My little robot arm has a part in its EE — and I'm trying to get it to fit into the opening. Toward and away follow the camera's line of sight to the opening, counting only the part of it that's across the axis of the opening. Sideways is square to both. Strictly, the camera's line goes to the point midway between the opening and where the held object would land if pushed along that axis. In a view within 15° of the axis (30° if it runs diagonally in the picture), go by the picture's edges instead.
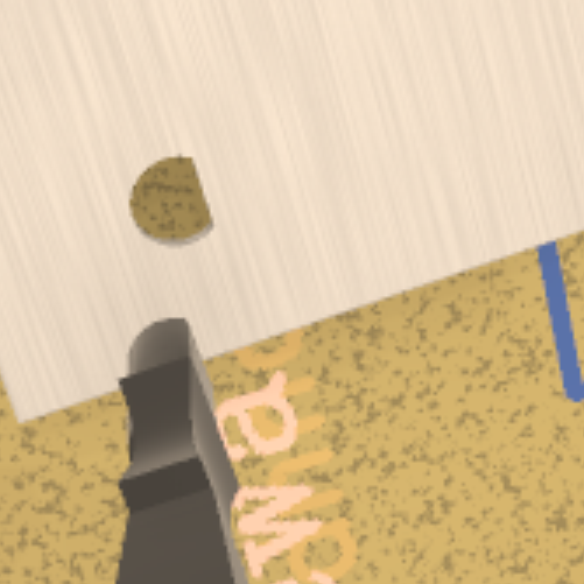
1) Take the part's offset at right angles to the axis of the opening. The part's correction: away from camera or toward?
Toward the camera.
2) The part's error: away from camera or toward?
Away from the camera.
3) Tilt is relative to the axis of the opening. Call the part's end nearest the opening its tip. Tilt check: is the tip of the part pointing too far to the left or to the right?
right
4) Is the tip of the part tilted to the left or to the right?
The tip is tilted to the right.
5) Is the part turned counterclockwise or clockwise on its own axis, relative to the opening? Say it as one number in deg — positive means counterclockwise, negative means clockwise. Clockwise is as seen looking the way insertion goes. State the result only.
+2
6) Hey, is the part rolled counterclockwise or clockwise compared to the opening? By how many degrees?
counterclockwise, 2°
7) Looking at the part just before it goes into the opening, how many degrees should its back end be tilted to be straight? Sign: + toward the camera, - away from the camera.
-3°
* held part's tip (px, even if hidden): [174, 359]
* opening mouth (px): [177, 201]
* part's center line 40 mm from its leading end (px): [187, 549]
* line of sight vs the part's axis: 25°
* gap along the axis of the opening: 7.4 mm
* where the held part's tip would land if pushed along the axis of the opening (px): [164, 331]
